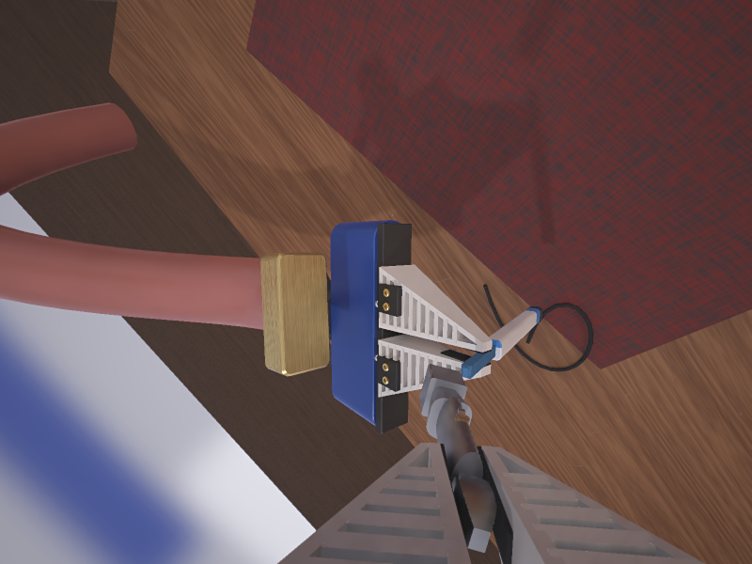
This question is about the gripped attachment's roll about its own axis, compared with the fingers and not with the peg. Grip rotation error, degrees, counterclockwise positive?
-13°
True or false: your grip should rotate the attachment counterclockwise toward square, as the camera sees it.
True
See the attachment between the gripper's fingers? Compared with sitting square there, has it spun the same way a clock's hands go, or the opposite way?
It has spun the same way as a clock's hands, by 13°.
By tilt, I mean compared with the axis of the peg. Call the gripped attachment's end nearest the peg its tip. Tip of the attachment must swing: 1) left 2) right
2
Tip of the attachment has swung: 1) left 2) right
1
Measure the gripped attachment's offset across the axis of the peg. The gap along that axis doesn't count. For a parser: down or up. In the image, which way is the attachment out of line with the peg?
up
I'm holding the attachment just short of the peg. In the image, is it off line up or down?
up
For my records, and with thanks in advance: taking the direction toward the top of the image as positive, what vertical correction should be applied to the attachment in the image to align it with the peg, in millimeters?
-3 mm
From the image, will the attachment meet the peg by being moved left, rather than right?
No
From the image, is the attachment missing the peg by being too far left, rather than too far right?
Yes
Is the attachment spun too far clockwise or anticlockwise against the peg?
clockwise
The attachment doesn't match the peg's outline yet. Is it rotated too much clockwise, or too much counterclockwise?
It's rotated too much clockwise.
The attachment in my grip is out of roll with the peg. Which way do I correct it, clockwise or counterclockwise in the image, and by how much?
Counterclockwise, by 13°.
